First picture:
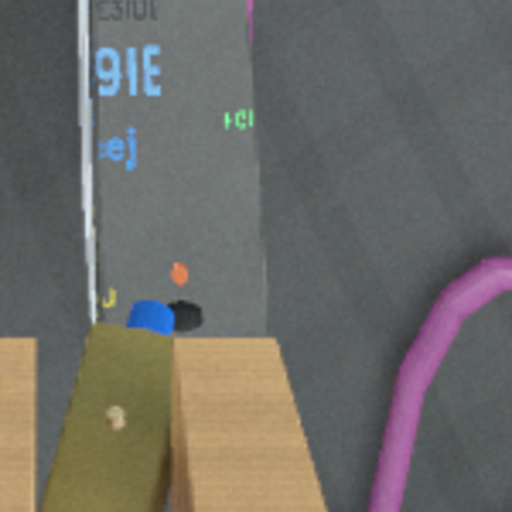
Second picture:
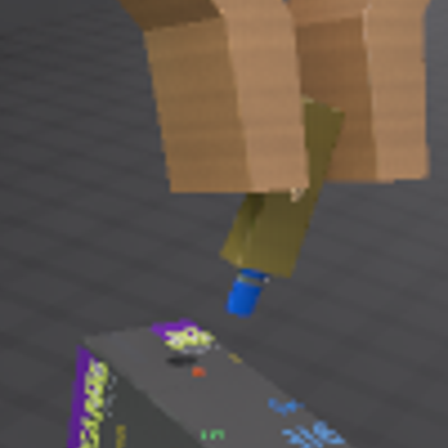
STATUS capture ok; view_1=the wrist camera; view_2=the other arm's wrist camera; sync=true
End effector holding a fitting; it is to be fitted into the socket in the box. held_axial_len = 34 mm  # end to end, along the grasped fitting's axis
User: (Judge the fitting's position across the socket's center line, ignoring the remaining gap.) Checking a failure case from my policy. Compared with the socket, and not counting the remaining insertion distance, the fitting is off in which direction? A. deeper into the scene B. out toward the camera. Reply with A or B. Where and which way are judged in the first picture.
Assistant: B
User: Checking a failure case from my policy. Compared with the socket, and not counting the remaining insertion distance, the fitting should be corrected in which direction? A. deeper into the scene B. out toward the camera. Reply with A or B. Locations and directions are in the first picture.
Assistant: A
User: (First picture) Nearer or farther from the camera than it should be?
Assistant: nearer
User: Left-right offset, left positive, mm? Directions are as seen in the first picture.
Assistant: 3.3 mm
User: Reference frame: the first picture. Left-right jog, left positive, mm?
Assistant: -3.3 mm
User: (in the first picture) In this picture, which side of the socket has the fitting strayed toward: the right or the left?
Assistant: It has strayed toward the left.
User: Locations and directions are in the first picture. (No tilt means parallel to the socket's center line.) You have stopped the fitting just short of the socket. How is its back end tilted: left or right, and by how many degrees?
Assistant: Left, 16°
